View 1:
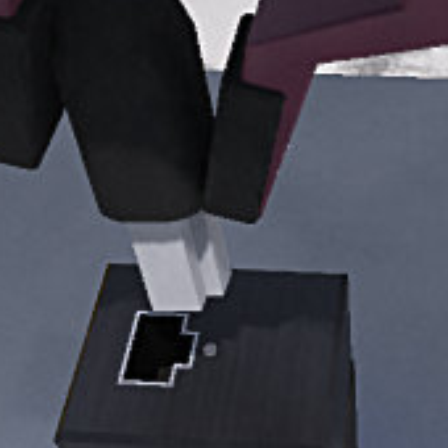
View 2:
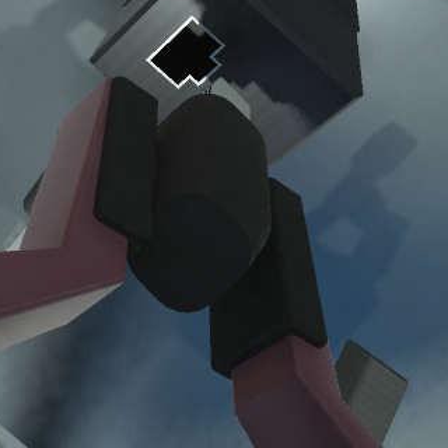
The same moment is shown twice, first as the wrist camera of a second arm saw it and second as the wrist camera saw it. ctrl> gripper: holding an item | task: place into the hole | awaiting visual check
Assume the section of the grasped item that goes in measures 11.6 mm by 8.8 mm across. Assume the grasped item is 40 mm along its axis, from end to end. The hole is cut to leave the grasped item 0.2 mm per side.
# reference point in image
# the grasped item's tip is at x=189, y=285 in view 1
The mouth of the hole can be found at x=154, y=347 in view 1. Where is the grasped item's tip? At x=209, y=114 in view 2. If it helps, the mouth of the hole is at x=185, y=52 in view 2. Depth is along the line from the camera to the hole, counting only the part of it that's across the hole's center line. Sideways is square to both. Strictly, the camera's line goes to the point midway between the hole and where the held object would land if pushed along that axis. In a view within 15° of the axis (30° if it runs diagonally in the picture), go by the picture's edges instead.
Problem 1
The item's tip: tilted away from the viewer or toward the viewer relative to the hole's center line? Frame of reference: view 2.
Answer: Away
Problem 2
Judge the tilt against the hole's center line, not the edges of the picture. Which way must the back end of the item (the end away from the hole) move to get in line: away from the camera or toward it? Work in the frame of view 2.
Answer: Away from the camera
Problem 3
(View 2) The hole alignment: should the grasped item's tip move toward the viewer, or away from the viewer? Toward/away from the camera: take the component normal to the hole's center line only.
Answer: Toward
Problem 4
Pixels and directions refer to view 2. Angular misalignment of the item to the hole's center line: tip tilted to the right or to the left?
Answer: Left
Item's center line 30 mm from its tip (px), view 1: x=133, y=76
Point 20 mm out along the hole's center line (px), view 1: x=121, y=260
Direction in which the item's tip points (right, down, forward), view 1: [0.10, 0.76, 0.65]
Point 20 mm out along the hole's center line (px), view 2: x=159, y=116
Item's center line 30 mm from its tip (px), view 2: x=195, y=205
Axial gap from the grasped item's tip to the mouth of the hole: 0.0130 m
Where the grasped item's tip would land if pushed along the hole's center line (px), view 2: x=221, y=73
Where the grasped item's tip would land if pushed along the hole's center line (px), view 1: x=204, y=339
